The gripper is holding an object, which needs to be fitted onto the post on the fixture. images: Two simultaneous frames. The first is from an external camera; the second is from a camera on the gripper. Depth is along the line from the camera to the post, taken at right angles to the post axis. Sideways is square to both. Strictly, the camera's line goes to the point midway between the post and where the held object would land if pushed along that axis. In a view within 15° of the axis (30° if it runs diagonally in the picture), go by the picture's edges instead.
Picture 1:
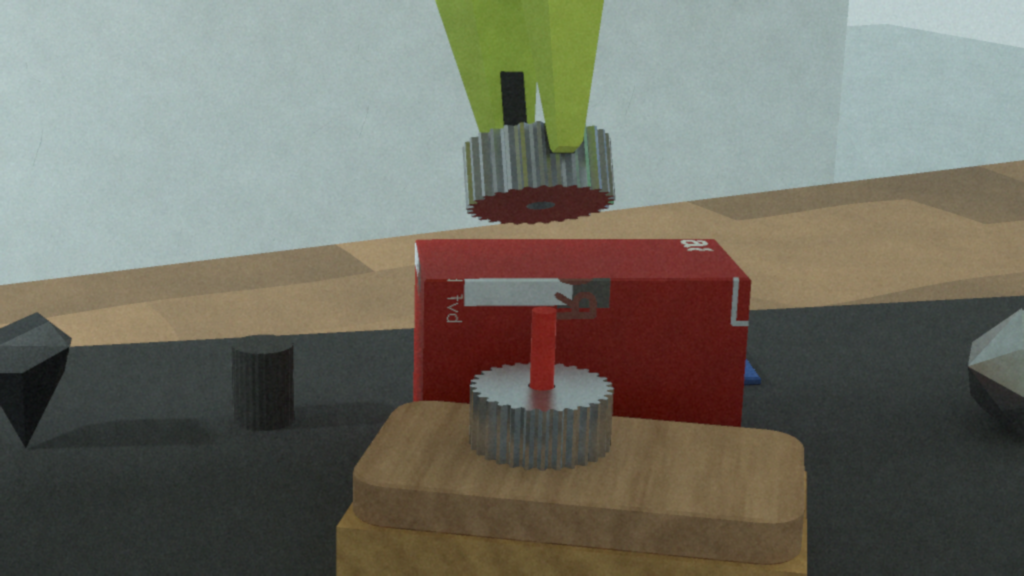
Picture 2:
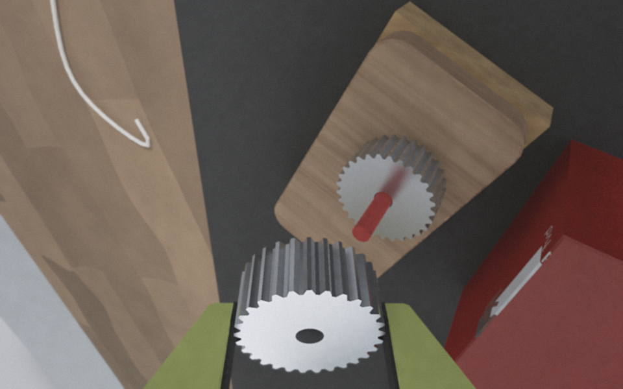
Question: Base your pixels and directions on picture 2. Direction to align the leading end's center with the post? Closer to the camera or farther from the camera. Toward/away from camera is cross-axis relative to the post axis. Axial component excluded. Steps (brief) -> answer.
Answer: Picture 2: leading end at (309, 283), post at (360, 234)
Picture 1: leading end at (540, 205), post at (544, 310)
Let g be the gap along the axis, d the offset away from picture 2's camera, and s the offset to the right in picture 2
s ≈ -4.0 mm
In picture 2 it looks 17.2 mm out along the axis: 0.72 g + 0.7 d + 0.02 s = 17.2
In picture 1 it looks -1.6 mm across the axis (right is positive): 1.0 d + 0.03 s = -1.6
Solving: g = 25.4 mm, d = -1.5 mm
Answer: Farther
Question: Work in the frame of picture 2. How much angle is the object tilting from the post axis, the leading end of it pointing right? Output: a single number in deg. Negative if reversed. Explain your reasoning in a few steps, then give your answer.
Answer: Leading end at (309, 283)
10 mm back along its center line: (309, 319)
If it were straight, that would be at (288, 313)
The difference has a component of 20.7 px right
At about 4.39 px/mm, that's 20.7 / 4.39 = 4.7 mm
Its back end leans asin(4.7 / 10) = 28° that way, so its leading end points left
Answer: -28
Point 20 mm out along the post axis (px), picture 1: (547, 225)
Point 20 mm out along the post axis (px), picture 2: (330, 280)
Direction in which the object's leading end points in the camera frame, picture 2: [-0.01, -0.65, 0.76]
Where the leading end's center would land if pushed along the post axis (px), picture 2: (351, 223)
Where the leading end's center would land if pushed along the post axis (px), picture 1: (537, 315)
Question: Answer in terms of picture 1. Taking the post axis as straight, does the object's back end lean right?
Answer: No
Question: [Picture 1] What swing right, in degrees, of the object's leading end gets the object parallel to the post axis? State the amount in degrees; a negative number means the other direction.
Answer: -6
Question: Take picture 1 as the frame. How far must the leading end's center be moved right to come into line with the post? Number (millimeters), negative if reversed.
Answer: +1.6
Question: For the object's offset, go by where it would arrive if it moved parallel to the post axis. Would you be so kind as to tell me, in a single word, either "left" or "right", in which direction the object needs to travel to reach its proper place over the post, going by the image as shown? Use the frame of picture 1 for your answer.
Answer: right
